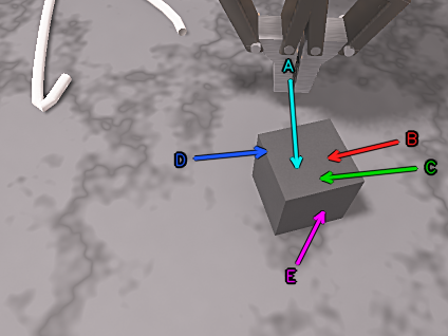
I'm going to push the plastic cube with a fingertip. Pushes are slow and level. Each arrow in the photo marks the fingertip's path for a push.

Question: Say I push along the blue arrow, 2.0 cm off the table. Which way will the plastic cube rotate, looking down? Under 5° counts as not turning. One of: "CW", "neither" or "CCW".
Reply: CW
